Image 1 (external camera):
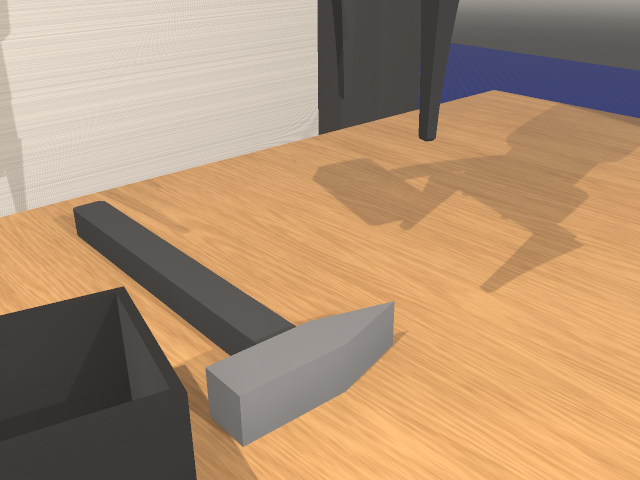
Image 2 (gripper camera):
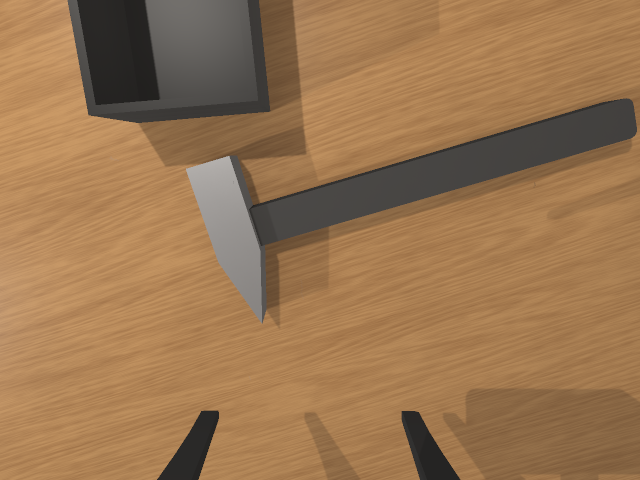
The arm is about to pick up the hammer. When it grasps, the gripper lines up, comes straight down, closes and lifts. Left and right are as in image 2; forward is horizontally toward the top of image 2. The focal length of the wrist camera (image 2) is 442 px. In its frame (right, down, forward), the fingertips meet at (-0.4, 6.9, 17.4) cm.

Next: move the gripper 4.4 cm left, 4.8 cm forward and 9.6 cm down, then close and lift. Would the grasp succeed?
Yes
